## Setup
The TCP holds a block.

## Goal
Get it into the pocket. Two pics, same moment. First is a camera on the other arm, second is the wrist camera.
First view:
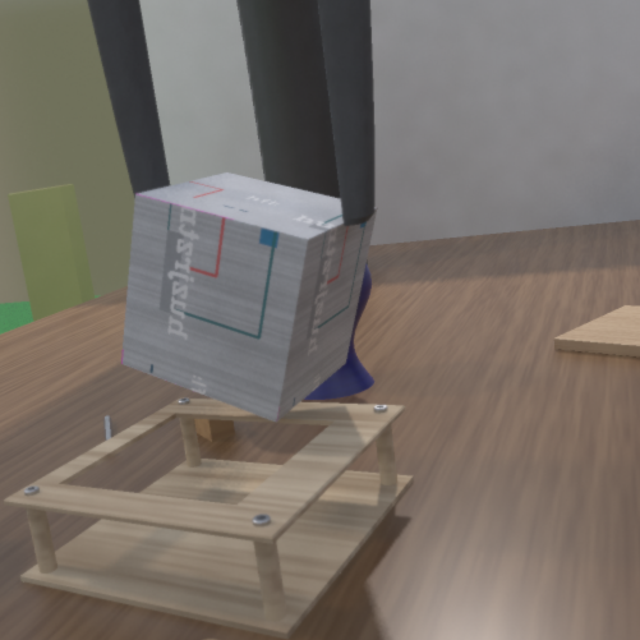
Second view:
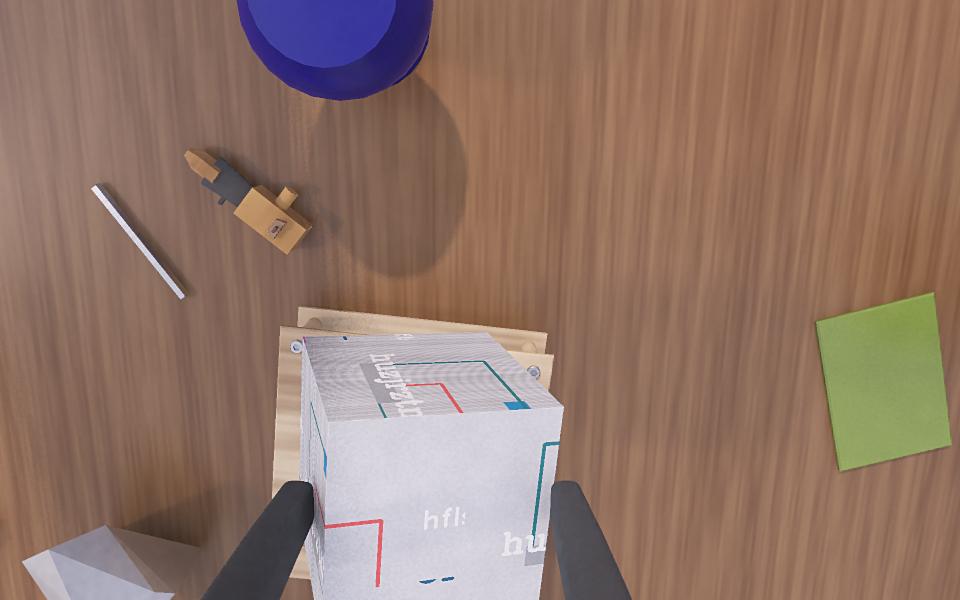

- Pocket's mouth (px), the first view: (200, 451)
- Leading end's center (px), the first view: (237, 363)
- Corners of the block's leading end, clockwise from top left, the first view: (121, 363), (208, 318), (345, 363), (276, 422)
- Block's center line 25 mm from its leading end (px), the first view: (249, 286)
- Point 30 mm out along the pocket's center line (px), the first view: (183, 348)
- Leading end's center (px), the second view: (393, 420)
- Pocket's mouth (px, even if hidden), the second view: (393, 474)
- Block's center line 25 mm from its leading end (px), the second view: (415, 464)
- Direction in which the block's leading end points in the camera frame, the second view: [-0.32, -0.28, 0.90]
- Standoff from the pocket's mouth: 18 mm
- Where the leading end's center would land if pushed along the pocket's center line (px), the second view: (400, 396)
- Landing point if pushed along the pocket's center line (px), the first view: (246, 419)

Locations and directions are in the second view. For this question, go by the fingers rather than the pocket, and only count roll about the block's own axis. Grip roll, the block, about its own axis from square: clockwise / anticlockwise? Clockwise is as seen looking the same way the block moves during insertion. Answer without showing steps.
Clockwise

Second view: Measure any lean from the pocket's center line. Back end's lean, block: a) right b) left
a

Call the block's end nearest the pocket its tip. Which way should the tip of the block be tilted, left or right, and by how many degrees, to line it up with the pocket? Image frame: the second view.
Right, 19 degrees

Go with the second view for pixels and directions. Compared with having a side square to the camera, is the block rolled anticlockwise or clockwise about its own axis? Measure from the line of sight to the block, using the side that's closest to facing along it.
Clockwise

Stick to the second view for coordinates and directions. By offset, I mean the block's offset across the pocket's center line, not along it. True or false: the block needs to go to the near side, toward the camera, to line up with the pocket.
False

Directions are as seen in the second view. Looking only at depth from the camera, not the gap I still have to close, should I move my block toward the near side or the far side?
Toward the far side.

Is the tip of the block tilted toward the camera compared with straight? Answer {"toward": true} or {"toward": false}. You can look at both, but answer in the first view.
{"toward": false}

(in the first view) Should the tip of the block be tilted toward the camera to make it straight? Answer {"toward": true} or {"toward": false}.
{"toward": true}
